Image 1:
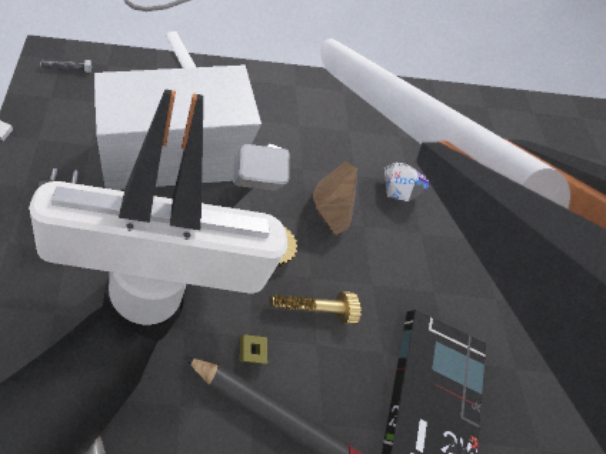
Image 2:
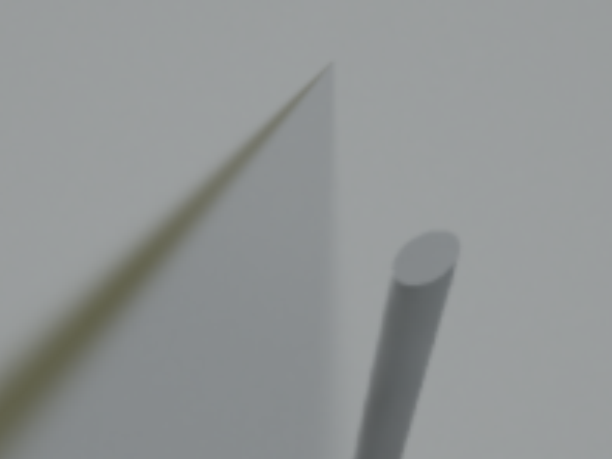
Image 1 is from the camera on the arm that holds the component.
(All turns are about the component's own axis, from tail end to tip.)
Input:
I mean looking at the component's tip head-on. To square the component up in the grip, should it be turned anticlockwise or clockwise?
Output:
Anticlockwise
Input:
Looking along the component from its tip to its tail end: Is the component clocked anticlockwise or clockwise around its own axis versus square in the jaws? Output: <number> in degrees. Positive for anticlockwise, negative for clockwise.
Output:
-31.7
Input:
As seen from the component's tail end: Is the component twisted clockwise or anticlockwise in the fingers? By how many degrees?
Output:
31.7° anticlockwise
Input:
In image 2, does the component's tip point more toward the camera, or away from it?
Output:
Toward
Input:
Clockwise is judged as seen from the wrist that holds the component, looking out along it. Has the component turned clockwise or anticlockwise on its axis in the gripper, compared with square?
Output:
Anticlockwise
